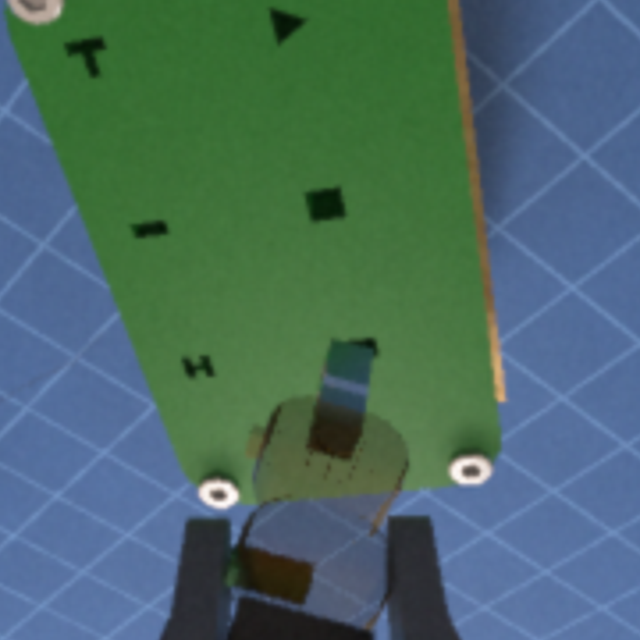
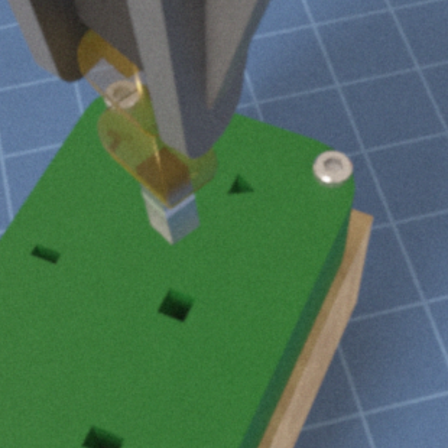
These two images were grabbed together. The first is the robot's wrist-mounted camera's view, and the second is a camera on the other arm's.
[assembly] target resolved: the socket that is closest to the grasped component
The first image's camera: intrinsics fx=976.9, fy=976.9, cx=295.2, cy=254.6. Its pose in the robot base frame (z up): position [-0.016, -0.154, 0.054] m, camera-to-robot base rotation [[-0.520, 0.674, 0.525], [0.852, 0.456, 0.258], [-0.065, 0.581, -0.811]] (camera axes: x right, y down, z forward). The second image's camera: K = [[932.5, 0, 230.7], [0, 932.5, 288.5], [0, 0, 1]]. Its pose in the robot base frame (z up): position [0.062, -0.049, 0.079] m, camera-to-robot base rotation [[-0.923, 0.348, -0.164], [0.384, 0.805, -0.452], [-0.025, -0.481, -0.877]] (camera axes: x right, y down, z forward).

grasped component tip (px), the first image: (347, 358)
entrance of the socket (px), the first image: (325, 204)
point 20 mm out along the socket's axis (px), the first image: (318, 296)
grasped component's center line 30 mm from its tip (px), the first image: (308, 587)
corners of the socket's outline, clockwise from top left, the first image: (303, 191), (340, 186), (346, 217), (311, 222)
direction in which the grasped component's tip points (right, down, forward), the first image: [0.15, -0.57, 0.81]
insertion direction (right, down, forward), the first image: [0.07, -0.58, 0.81]
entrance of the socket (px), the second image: (176, 305)
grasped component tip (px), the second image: (175, 225)
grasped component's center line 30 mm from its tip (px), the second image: (136, 62)
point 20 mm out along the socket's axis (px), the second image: (166, 241)
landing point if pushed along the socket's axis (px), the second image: (189, 322)
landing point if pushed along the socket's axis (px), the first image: (352, 214)

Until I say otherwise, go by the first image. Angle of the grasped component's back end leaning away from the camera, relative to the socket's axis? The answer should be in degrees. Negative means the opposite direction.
-0.5

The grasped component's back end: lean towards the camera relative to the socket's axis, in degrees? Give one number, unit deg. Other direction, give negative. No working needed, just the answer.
0.5

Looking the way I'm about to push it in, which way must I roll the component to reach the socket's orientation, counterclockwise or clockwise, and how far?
Counterclockwise, 25.0°.

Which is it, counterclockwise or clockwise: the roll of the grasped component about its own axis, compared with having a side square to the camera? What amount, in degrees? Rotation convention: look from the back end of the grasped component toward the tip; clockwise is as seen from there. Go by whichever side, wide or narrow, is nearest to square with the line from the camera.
Unclear from this view: somewhere between 29.0° clockwise and 0.0°. I'd look again from closer, or from another side.

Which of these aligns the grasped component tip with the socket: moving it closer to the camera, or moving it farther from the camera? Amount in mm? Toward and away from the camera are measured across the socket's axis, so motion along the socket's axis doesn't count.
closer, 1 mm

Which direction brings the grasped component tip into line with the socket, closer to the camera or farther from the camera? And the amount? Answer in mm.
closer, 1 mm

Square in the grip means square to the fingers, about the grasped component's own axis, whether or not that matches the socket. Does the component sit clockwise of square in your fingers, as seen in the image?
Yes

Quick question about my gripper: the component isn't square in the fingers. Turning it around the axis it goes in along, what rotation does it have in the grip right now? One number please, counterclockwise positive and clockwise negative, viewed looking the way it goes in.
-13.9°

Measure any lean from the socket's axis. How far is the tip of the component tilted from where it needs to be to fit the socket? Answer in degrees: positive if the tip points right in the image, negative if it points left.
+5.1°

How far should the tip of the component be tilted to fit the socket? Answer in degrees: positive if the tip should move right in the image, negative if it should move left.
-5.1°
